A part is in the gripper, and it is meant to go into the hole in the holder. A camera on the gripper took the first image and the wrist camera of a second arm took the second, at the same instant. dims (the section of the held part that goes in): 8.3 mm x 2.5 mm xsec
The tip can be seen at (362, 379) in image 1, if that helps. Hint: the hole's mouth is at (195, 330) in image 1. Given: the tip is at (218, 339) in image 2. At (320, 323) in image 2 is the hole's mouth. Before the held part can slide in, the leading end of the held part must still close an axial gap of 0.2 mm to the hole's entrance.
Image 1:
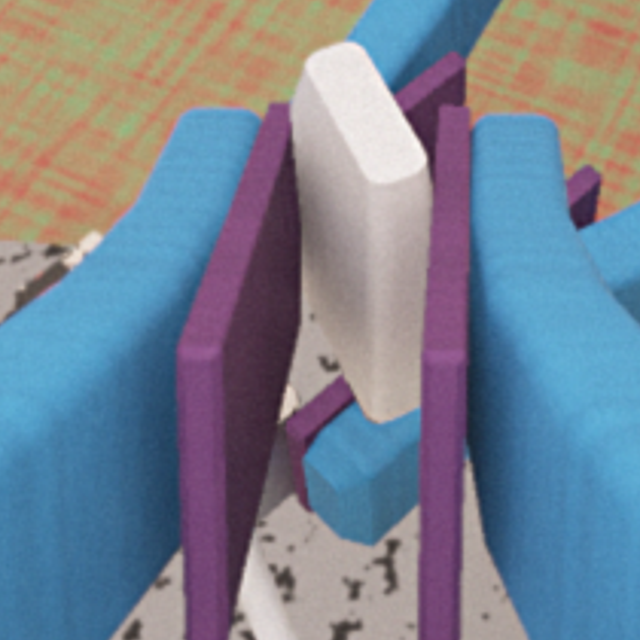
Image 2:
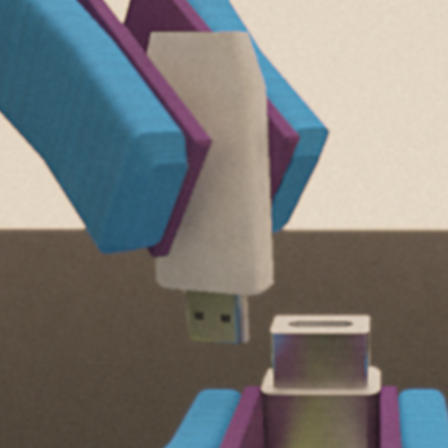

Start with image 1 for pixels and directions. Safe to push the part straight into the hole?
Not yet. Roll the part 17 deg anticlockwise, as seen from its rear end. Move the part 13.1 mm to the left and 6.1 mm away from the viewer. Then push it straight in.
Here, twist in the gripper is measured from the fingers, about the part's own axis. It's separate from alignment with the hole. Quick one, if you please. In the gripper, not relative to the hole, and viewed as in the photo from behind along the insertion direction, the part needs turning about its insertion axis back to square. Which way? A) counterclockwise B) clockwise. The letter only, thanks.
B
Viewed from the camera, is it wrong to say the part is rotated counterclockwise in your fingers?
No
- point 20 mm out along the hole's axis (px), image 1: (173, 197)
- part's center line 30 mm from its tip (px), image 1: (364, 173)
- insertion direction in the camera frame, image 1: [-0.06, 0.64, 0.77]
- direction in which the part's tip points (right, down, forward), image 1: [-0.06, 0.64, 0.77]
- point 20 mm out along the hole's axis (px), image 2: (318, 175)
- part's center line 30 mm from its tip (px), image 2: (203, 96)
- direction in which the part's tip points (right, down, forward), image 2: [0.00, 0.95, 0.31]
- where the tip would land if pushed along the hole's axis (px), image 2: (218, 340)
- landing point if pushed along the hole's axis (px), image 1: (362, 380)
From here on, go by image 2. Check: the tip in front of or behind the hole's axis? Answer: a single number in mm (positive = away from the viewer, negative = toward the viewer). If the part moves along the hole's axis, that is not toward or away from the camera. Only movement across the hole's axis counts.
-5.4
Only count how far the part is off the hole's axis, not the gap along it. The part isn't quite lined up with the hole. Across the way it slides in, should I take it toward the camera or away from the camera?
away
